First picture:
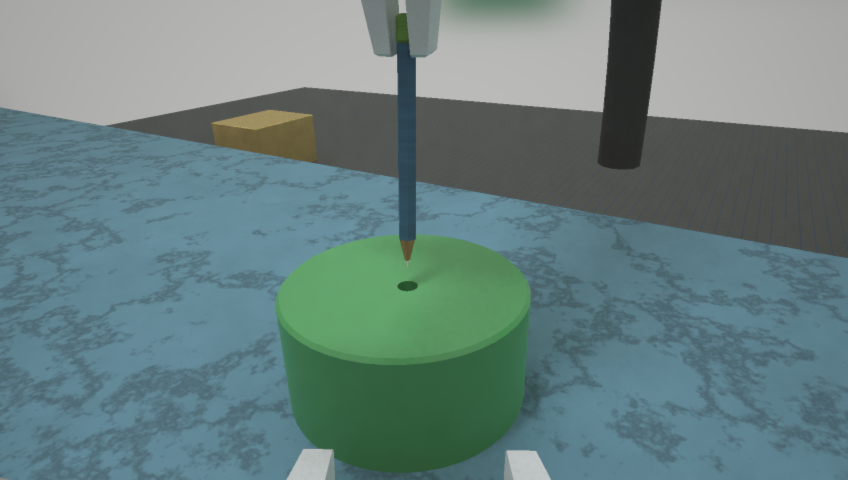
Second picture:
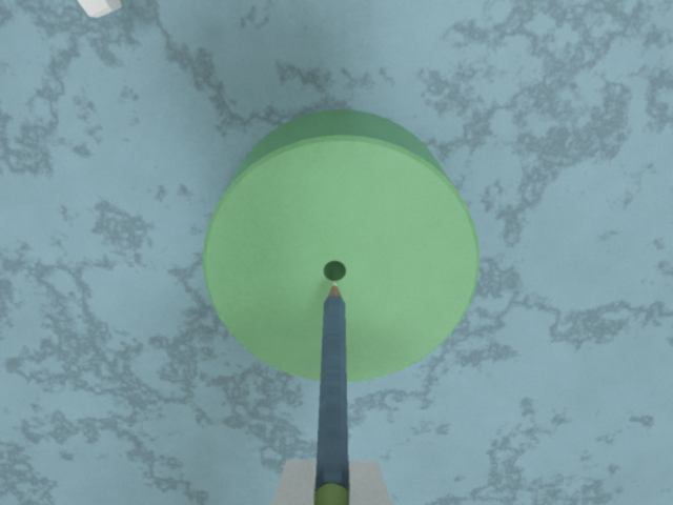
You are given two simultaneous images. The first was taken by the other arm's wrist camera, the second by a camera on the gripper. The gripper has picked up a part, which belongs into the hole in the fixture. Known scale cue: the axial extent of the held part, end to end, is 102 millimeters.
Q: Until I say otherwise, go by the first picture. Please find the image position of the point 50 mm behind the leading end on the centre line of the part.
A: (406, 154)
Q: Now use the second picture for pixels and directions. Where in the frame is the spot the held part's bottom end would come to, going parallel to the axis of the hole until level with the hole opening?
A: (334, 272)
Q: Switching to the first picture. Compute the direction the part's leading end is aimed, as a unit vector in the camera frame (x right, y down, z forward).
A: [-0.01, 0.93, 0.37]
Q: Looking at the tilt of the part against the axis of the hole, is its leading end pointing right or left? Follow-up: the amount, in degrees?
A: Left, 2°
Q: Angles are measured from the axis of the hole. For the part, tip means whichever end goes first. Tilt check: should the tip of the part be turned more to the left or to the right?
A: right
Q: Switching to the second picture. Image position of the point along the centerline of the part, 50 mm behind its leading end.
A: (333, 370)
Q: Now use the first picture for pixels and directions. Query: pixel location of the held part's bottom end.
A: (407, 266)
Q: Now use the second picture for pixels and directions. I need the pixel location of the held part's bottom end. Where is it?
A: (334, 283)
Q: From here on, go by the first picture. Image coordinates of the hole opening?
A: (407, 286)
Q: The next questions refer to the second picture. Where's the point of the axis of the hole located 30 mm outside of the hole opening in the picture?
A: (334, 309)
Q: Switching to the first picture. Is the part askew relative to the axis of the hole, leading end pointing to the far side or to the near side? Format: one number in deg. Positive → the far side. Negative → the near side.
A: -3
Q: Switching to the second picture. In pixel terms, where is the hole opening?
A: (334, 270)
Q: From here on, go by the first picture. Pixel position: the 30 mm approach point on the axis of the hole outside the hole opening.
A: (405, 223)
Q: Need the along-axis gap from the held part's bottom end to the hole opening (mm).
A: 9.4 mm
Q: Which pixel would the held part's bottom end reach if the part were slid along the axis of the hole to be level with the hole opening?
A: (408, 285)
